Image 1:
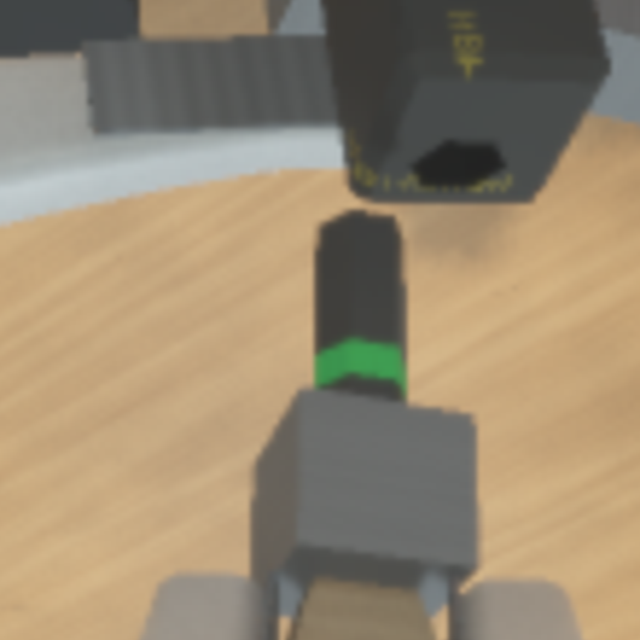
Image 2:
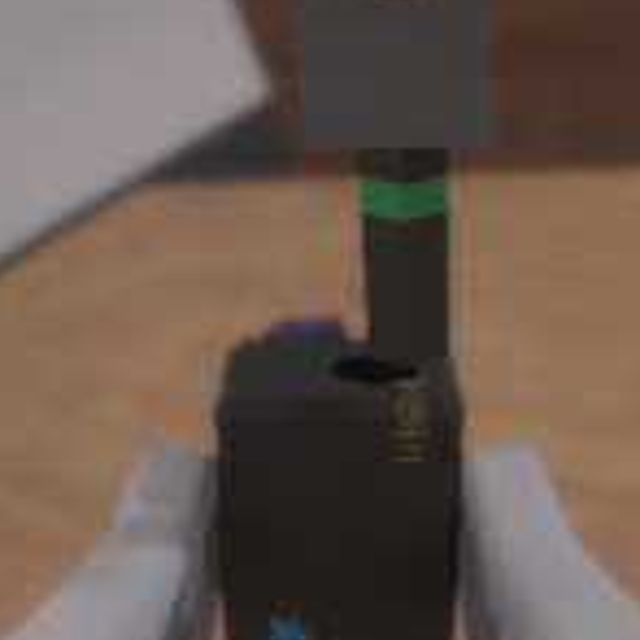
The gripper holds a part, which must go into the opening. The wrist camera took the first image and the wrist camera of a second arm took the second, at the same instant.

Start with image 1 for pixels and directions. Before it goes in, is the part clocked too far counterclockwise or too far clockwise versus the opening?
clockwise

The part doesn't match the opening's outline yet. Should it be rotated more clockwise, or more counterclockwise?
It should be rotated more counterclockwise.

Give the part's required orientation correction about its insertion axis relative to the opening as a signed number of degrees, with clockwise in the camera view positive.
-6°

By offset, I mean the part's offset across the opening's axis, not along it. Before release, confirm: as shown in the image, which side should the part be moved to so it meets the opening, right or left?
Right

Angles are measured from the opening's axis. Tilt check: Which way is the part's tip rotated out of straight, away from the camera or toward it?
The tip is rotated 5° away from the camera.

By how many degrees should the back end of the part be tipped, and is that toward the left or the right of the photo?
7°, toward the right.

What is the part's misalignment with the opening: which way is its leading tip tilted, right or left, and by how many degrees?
Right, 7 degrees
